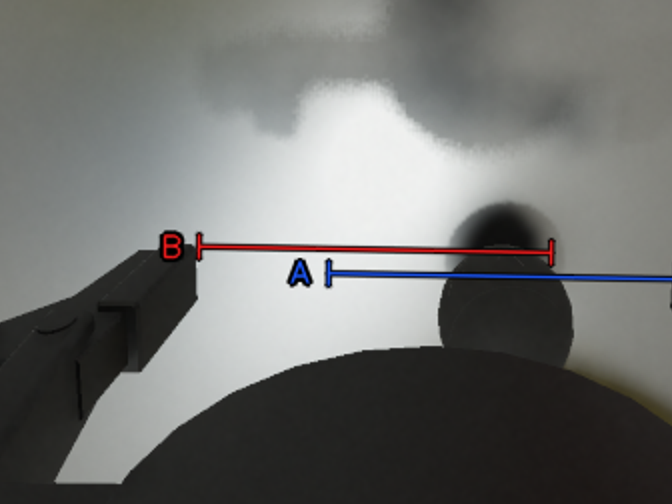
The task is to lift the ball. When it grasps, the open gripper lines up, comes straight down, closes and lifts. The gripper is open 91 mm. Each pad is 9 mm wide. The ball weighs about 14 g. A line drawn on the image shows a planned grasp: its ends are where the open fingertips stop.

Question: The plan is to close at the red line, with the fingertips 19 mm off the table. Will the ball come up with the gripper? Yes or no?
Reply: No
